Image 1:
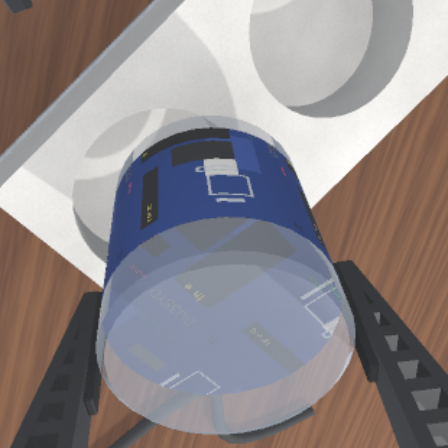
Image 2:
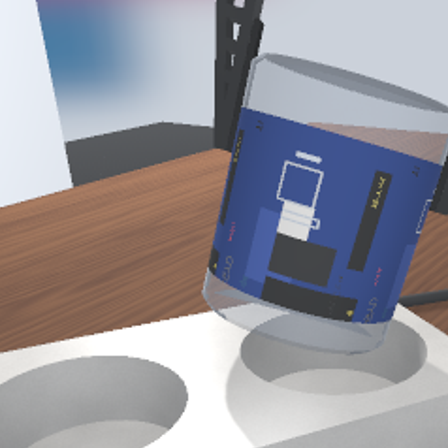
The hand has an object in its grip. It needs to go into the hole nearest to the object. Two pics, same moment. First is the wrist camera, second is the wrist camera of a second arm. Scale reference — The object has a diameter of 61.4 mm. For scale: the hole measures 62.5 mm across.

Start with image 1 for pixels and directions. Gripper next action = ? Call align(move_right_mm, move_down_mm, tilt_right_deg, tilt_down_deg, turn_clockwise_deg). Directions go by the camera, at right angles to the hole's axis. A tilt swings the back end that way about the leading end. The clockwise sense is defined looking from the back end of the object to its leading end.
align(-13.2, 2.2, 13, -13, 0)
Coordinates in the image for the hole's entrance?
(163,197)
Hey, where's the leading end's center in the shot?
(207,196)
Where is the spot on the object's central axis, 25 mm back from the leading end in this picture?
(212,240)
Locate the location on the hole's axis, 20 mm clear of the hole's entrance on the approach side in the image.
(177,217)
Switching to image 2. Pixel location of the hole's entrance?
(333,346)
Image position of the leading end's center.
(293,319)
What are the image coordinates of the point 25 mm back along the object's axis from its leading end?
(313,245)
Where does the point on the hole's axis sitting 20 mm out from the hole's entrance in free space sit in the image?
(333,290)
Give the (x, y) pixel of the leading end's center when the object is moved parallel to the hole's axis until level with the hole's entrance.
(293,344)
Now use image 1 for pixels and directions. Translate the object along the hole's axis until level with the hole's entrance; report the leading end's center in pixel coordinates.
(199,188)
